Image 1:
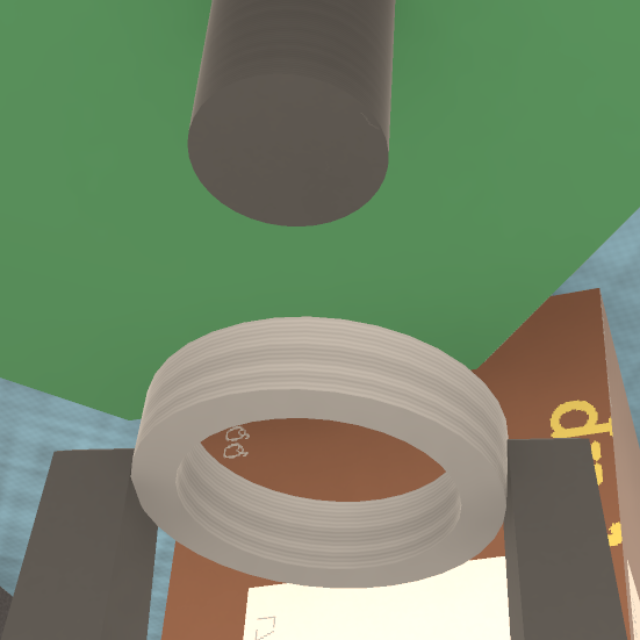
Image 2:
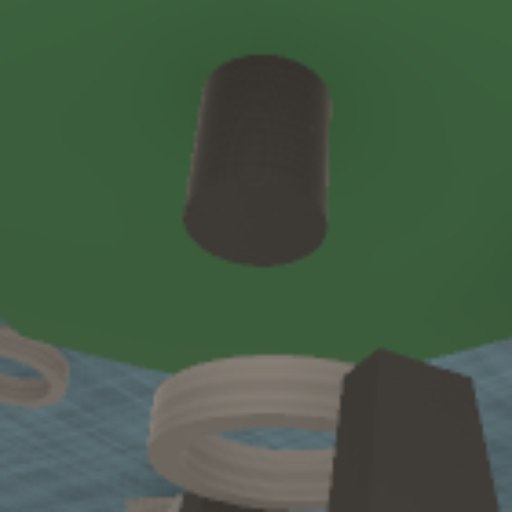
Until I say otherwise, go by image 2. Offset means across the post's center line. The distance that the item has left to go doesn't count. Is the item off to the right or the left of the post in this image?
The right
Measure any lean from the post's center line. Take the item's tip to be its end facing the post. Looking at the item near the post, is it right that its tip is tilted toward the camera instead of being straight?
Yes
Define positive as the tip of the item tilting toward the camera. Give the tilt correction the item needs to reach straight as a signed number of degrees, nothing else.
-3
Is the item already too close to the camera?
Yes
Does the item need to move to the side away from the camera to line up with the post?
Yes
